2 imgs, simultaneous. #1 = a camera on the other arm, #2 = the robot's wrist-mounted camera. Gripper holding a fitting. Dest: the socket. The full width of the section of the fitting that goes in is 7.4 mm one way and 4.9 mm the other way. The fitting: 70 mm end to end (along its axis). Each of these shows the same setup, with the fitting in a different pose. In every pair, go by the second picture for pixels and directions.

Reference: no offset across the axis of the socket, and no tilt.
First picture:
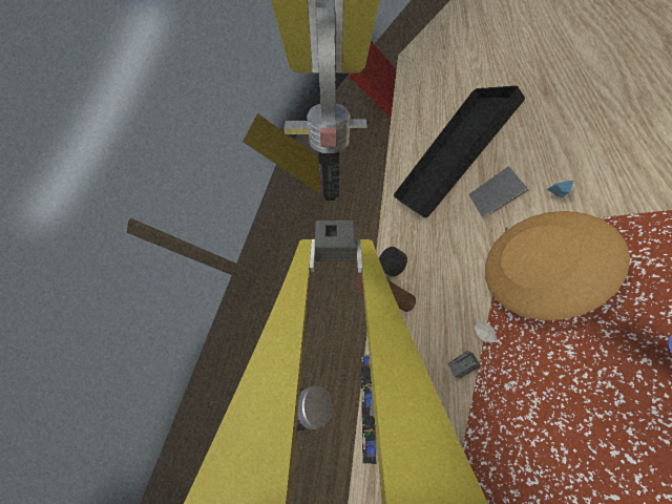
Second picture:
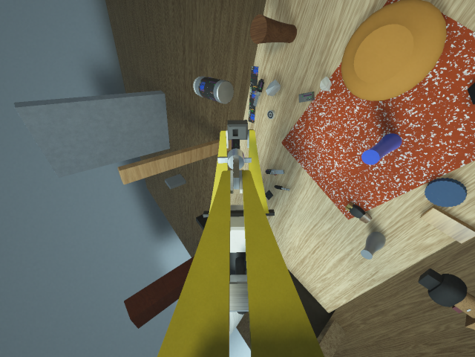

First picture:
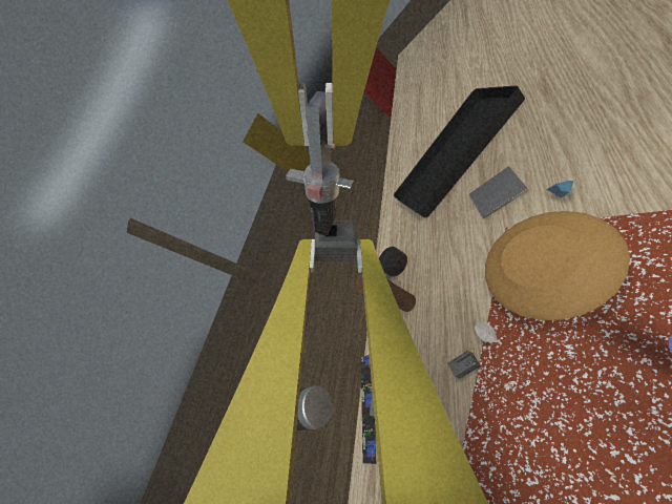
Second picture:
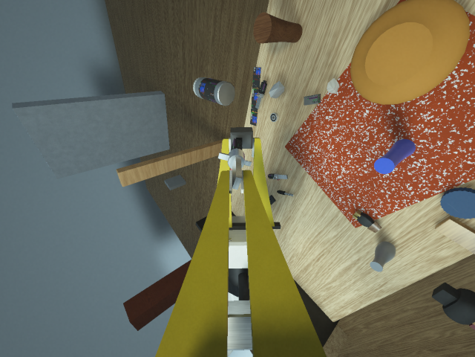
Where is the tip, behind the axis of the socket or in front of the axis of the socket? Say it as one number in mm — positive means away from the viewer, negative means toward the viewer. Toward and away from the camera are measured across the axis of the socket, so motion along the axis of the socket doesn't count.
0.7
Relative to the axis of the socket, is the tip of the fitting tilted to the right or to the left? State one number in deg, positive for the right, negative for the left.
0.0
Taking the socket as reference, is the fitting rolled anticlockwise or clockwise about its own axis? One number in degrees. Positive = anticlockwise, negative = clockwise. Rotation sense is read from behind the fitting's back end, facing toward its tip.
-17.4
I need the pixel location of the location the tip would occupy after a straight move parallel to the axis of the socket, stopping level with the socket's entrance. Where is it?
(235, 142)
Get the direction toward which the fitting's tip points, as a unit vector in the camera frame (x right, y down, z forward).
[-0.02, -0.59, 0.80]
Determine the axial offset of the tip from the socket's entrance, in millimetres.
1.0
